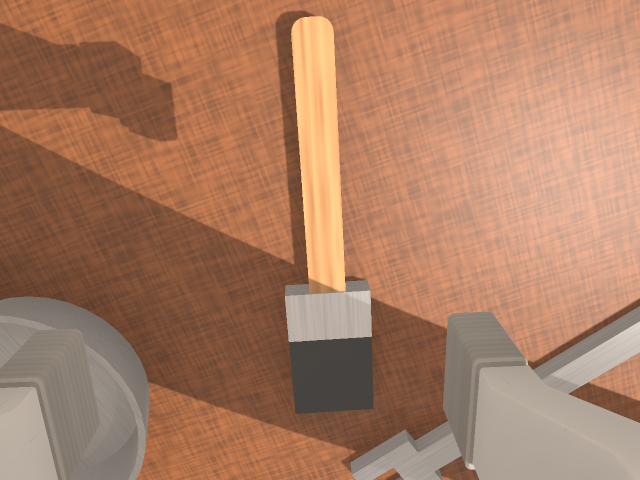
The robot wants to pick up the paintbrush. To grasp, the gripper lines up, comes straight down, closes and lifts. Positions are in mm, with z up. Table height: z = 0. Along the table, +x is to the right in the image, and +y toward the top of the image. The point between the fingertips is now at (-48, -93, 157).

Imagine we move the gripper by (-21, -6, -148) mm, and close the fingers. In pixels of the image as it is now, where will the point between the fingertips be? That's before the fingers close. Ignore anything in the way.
(244, 206)

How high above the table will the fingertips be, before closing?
9 mm

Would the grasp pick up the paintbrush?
No.

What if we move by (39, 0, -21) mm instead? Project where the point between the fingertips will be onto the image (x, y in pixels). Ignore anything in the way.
(429, 320)

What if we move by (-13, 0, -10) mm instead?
(216, 347)

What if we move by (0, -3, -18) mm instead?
(276, 340)

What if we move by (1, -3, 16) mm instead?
(272, 436)
